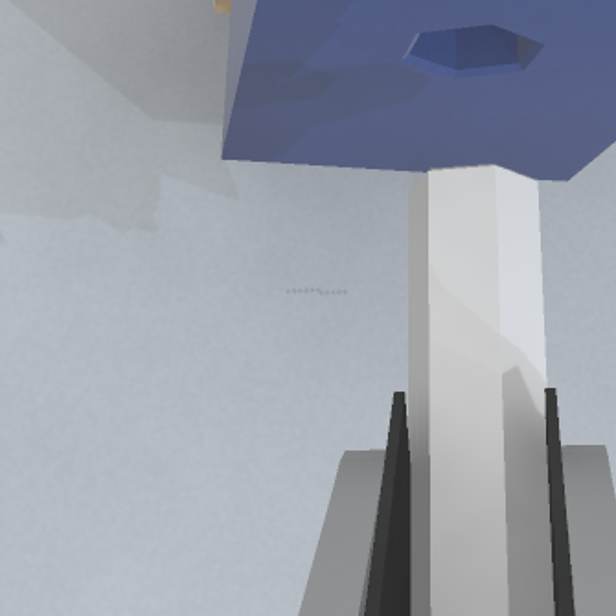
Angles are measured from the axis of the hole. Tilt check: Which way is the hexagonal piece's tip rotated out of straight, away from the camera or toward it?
The tip is rotated 3° away from the camera.
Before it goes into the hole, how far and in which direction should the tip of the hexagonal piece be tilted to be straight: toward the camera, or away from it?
3° toward the camera
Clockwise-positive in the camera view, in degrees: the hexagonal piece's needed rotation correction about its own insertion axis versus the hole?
-5°
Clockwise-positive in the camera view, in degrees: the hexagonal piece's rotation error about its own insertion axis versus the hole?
5°
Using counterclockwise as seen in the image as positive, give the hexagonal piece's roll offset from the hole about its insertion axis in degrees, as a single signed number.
-5
